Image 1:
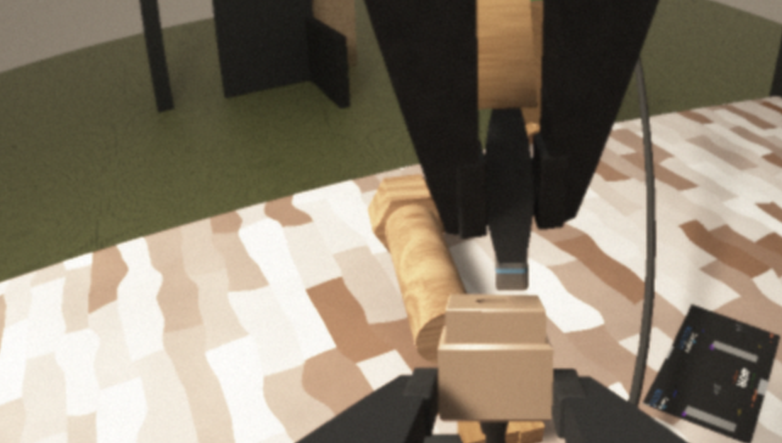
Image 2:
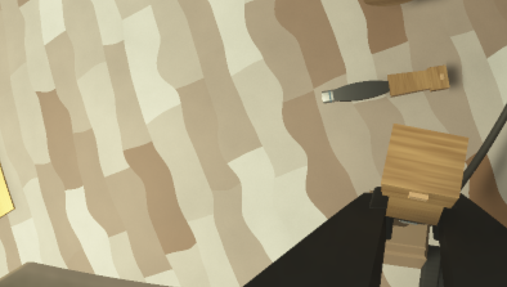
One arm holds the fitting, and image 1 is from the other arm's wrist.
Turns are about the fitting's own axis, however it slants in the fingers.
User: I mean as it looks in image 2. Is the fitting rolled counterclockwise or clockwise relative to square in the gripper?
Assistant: clockwise
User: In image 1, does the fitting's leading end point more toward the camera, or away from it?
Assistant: away
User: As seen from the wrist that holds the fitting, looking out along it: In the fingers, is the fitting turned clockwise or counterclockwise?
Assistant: clockwise
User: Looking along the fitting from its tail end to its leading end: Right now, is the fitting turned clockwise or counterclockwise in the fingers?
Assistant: clockwise
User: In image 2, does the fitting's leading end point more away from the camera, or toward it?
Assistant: away
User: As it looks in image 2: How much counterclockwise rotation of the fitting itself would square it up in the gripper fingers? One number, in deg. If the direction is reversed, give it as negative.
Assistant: 10
